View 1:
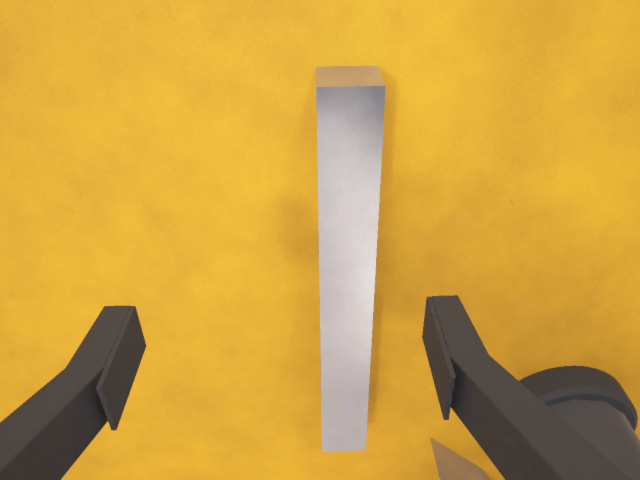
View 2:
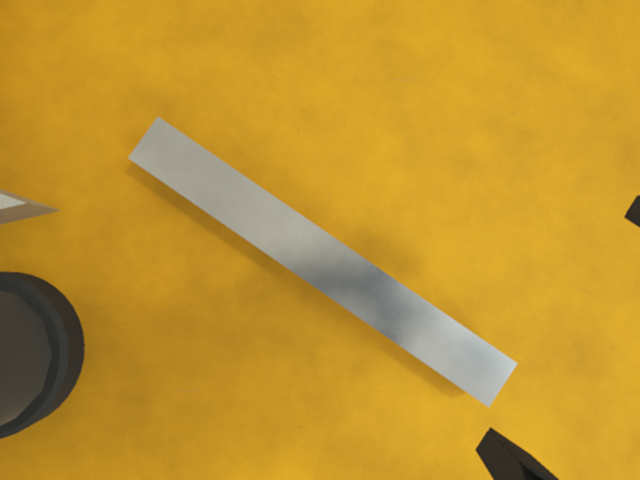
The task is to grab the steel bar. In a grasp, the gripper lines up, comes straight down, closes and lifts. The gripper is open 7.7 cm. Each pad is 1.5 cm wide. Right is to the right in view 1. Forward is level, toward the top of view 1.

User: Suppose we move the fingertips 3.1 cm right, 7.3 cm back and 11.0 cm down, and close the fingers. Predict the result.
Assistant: It's held firmly, and lifts cleanly.

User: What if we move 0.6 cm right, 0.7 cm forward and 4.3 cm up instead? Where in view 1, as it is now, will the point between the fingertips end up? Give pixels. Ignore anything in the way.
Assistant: (302, 440)

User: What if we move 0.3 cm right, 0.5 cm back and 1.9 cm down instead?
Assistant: (294, 292)

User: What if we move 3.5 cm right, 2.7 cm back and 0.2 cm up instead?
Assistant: (404, 393)
